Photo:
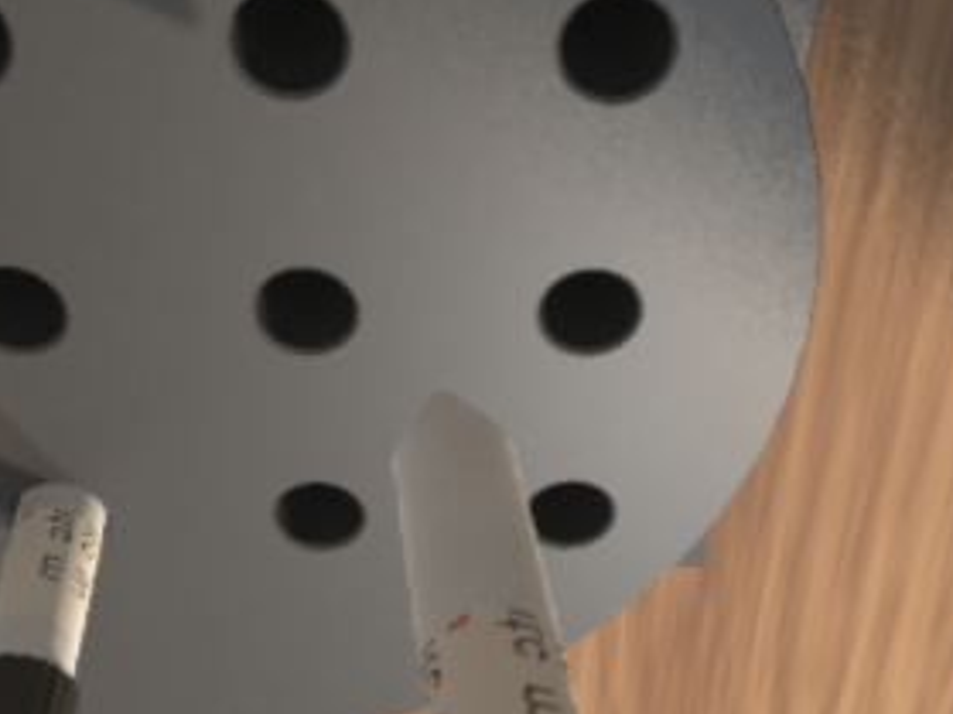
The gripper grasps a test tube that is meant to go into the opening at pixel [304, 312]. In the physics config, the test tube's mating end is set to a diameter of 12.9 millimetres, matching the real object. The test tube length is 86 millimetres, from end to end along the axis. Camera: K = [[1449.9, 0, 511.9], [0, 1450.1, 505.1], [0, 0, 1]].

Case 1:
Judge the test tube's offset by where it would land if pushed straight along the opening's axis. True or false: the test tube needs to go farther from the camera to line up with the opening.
True
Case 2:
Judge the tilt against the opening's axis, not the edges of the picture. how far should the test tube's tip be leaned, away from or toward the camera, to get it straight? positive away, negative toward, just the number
-7°
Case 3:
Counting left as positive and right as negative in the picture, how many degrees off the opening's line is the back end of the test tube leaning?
-4°
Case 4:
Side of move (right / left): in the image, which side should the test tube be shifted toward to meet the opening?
Left
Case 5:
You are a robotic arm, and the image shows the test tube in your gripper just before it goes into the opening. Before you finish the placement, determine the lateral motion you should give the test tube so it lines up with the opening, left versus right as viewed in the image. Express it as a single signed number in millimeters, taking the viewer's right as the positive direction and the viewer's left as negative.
-17 mm
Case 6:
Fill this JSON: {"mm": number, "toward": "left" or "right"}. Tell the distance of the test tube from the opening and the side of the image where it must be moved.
{"mm": 17, "toward": "left"}
